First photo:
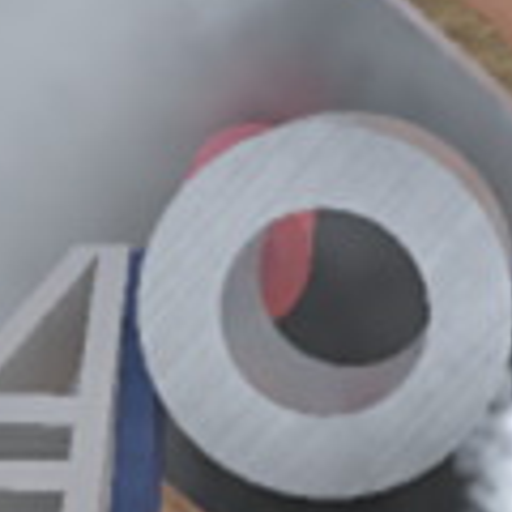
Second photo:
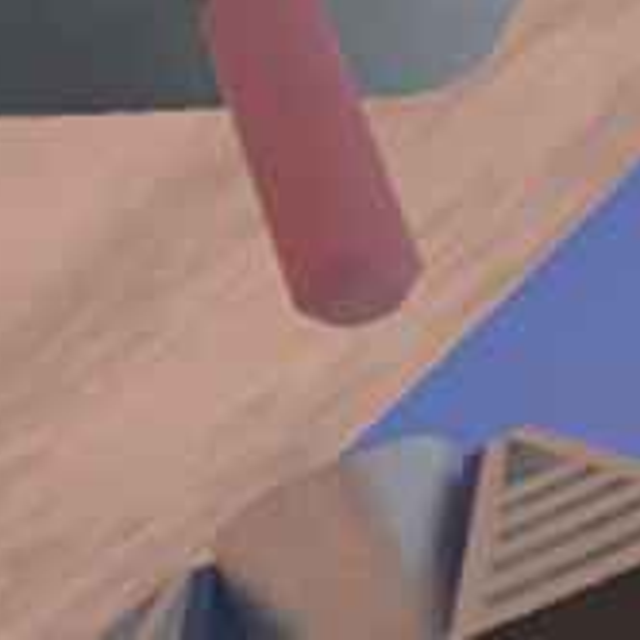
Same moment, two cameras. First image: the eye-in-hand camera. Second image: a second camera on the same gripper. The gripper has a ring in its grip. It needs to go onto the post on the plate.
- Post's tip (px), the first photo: (231, 263)
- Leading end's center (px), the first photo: (350, 276)
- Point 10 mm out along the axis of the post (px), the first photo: (222, 298)
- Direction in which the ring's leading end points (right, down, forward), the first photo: [0.09, -0.05, 0.99]
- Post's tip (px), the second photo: (366, 307)
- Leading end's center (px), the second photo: (333, 498)
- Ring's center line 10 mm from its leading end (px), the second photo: (392, 615)
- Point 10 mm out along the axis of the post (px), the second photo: (409, 423)
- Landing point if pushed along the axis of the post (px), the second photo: (285, 355)
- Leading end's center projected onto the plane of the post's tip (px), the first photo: (349, 235)

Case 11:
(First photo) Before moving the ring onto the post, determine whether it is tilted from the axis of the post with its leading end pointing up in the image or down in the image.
Down

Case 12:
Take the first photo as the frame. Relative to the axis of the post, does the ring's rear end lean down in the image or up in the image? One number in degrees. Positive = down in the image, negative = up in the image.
-5

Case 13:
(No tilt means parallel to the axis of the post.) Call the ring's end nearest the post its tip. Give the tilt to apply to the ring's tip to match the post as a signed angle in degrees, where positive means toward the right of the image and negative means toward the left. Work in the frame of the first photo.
-5°

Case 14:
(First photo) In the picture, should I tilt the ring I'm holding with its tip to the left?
Yes

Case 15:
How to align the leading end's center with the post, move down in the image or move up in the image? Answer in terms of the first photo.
Down

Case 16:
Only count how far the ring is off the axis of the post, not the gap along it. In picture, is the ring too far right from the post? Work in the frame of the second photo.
No

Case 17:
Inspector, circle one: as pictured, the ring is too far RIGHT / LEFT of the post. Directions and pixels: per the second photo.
Left

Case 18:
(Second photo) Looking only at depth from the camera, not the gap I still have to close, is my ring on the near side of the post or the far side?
It's on the far side.

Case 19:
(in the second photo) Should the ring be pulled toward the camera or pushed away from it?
pulled
